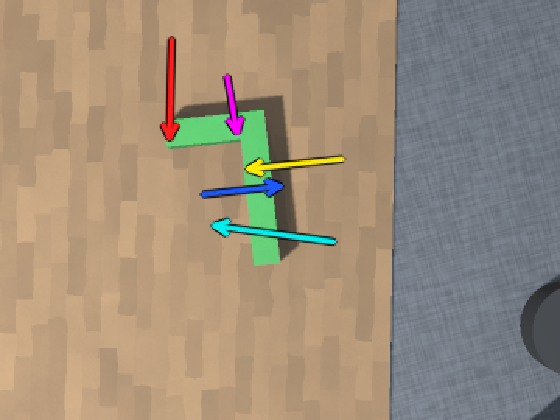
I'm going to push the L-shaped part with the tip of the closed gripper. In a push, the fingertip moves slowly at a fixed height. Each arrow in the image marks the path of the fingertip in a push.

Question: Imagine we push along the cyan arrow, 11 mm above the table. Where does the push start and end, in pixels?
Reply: From [333, 241] to [214, 225]

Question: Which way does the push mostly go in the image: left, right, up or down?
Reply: left

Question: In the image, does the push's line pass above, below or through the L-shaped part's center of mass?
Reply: Below it

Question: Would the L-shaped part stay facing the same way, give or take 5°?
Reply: No
